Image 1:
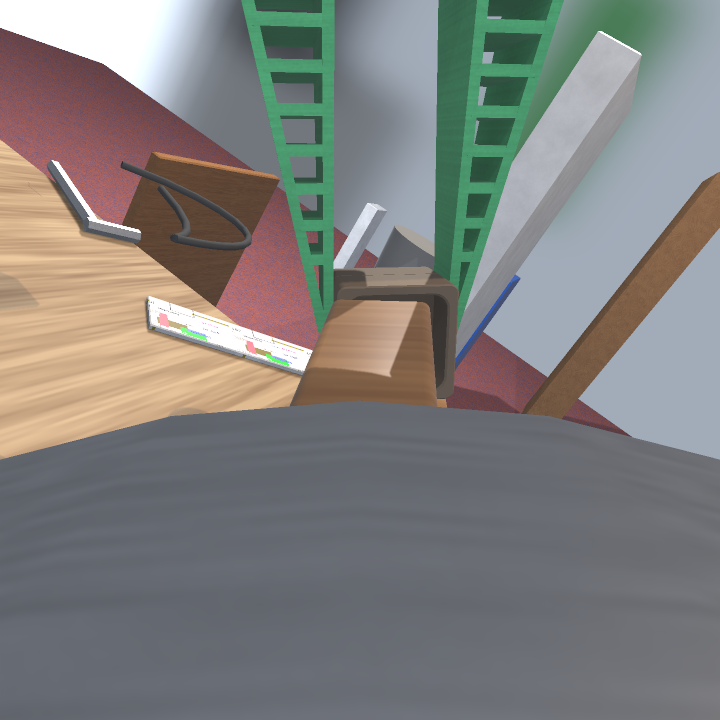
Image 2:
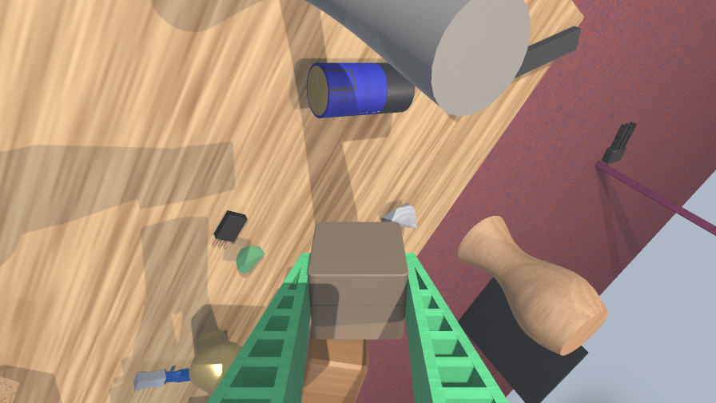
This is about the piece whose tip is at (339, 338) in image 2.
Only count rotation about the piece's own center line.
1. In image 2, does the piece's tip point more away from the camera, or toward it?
Toward
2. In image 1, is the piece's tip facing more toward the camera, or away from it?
Away
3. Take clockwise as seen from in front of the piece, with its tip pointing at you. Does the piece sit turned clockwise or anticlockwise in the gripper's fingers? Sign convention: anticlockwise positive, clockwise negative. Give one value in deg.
0
